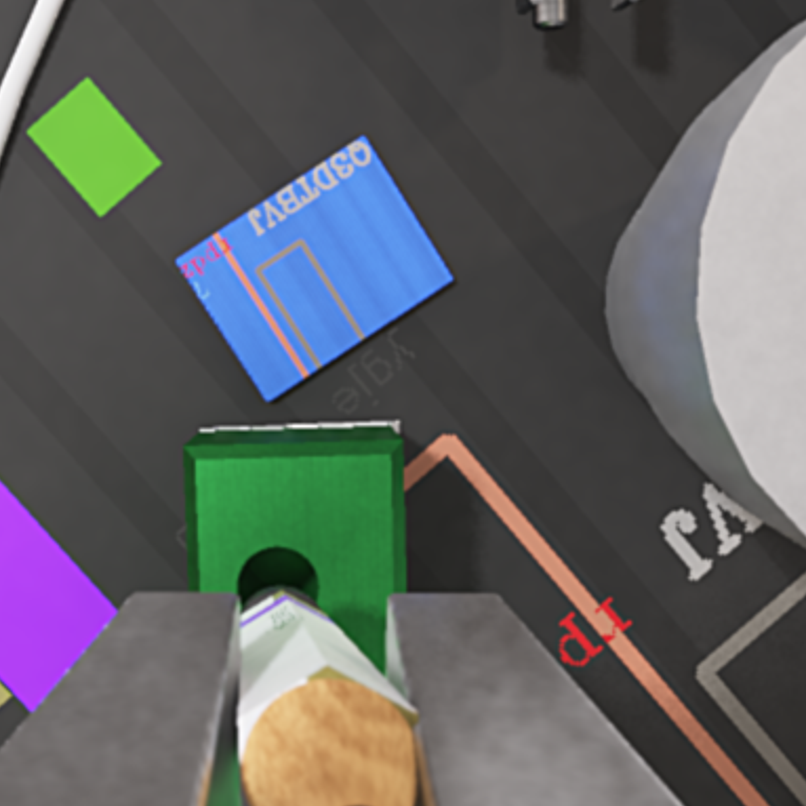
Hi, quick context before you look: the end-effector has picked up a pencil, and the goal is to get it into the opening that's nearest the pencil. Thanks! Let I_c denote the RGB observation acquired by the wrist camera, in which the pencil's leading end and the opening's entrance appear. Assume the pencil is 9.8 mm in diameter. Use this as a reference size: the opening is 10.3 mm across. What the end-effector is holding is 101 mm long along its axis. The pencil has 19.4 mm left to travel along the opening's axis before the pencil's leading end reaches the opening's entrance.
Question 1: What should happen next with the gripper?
Tilt the pencil's back end 3.0° left and 8.5° toward the bottom of the picture, pivoting on its leading end. Shift the pencil 0.8 mm left and 1.0 mm toward the top of the picture. Then guide it straight in.
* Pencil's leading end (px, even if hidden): (280, 630)
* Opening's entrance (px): (277, 587)
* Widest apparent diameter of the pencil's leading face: 71 px
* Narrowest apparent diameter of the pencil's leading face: 70 px
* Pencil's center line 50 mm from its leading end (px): (300, 686)
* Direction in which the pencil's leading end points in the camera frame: [0.02, 0.04, 1.00]
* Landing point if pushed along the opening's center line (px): (284, 595)
